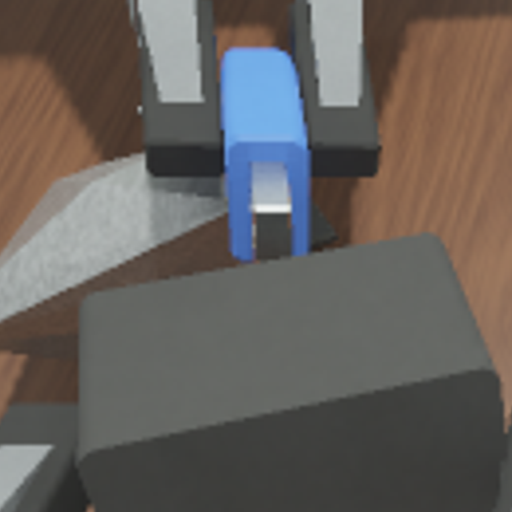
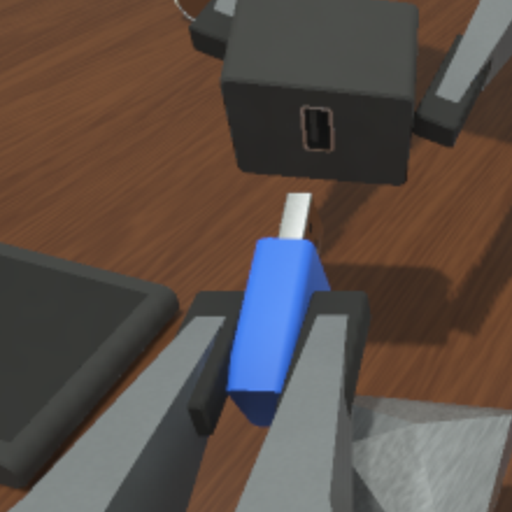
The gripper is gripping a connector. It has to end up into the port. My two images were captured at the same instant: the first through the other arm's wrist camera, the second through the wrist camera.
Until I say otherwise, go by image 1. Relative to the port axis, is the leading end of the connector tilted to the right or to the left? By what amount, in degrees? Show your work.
Leading end at (273, 252)
30 mm back along its center line: (262, 137)
If it were straight, that would be at (251, 144)
The difference has a component of 12.7 px to the right
At about 7.51 px/mm, that's 12.7 / 7.51 = 1.7 mm
Its back end leans asin(1.7 / 30) = 3° that way, so its leading end points to the left
=> 3 degrees left
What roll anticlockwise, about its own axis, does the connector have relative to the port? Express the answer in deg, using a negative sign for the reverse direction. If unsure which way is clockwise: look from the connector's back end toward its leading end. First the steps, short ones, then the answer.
Across its leading end, its midline runs from (254, 252) to (293, 251)
Matched to the port, that would run from (254, 254) to (292, 249)
So it's rolled about 9° anticlockwise
=> 9
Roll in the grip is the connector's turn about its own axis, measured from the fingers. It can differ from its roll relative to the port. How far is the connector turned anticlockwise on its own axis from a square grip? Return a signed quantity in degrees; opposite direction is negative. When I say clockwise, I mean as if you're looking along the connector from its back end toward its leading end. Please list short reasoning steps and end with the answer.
Across its leading end, its midline runs from (254, 252) to (293, 251)
Square in the fingers, that would run from (254, 252) to (293, 252)
So it's rolled about 1° clockwise
=> -1
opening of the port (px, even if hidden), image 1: (293, 352)
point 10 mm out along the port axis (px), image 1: (283, 304)
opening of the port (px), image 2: (317, 129)
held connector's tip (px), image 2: (306, 211)
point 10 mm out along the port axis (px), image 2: (313, 169)
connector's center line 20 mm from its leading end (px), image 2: (288, 302)
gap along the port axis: 20.6 mm
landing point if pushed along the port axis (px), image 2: (316, 127)
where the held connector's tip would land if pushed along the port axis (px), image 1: (294, 346)
